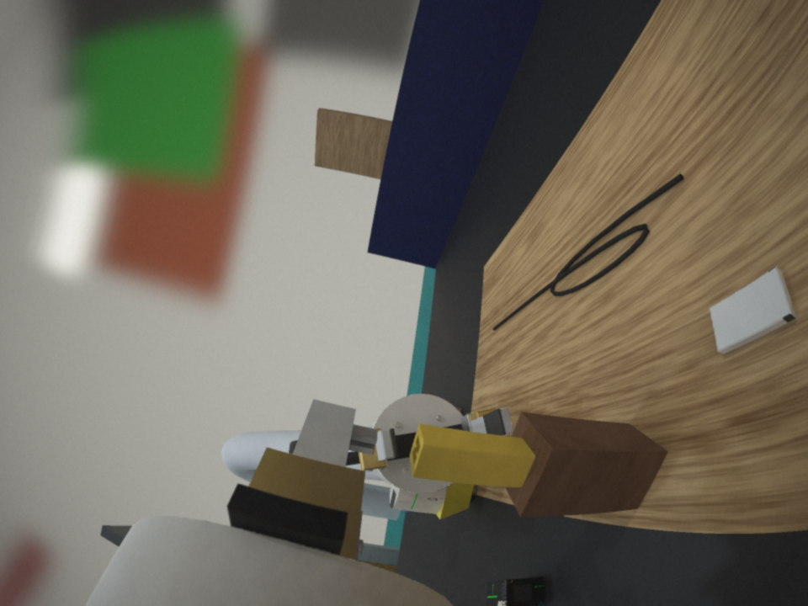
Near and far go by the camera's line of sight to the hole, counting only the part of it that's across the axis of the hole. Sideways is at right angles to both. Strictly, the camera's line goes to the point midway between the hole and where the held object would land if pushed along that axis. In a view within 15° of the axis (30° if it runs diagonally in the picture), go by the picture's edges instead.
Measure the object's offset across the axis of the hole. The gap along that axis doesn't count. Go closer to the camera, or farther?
Closer.

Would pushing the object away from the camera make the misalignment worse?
Yes
